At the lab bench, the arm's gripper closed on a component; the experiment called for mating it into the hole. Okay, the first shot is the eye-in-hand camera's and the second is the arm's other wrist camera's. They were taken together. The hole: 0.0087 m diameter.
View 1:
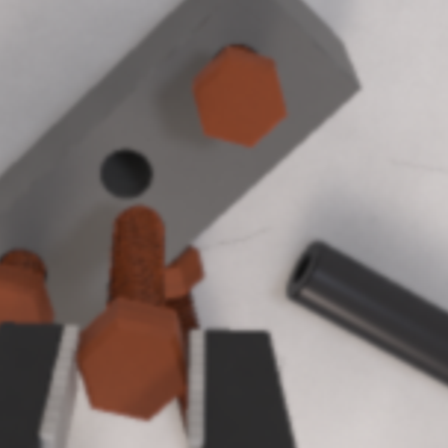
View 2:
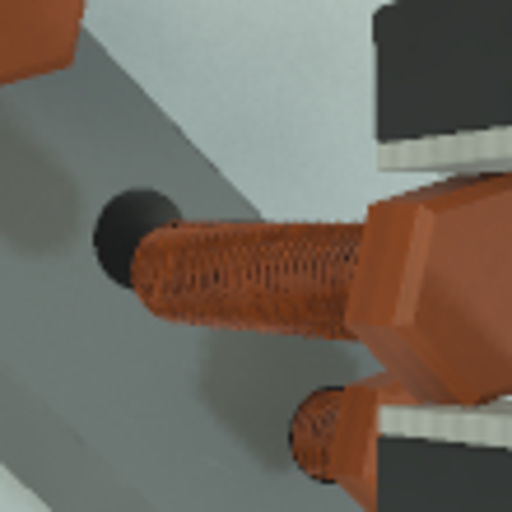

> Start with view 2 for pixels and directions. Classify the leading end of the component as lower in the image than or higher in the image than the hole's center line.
lower
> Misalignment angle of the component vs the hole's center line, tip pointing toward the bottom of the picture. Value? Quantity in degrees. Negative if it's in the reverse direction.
-2
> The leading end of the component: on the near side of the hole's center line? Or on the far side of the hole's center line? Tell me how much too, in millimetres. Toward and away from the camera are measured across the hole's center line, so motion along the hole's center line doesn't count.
near side, 3 mm
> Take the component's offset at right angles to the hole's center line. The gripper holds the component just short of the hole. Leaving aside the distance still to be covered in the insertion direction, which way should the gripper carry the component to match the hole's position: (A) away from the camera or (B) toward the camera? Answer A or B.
A
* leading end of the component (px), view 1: (139, 228)
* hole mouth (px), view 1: (126, 174)
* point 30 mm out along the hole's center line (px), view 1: (113, 247)
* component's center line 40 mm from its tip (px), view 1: (133, 352)
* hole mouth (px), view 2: (141, 239)
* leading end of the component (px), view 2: (176, 272)
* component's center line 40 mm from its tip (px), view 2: (452, 287)
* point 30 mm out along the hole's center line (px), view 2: (308, 229)
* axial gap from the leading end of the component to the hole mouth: 15 mm
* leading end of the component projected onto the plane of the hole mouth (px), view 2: (105, 274)
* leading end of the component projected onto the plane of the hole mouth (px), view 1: (143, 193)
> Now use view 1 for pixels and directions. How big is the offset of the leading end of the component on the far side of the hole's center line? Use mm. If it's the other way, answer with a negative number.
3
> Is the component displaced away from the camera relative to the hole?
Yes
